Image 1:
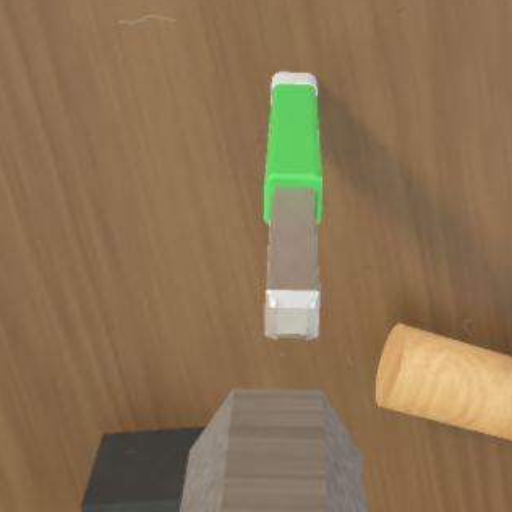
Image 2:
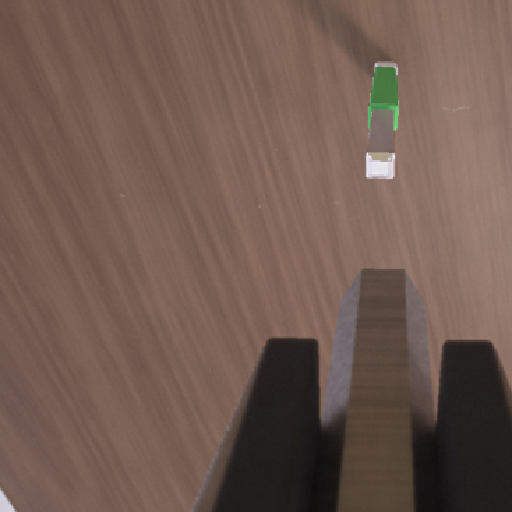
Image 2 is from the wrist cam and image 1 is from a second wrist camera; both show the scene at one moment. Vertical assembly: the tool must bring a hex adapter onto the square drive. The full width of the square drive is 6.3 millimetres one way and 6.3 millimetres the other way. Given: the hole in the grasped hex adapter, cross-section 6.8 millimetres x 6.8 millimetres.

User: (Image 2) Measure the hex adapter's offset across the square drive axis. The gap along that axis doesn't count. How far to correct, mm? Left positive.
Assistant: 1.5 mm
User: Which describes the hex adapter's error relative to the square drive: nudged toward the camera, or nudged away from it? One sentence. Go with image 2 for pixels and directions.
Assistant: It's nudged away from the camera.
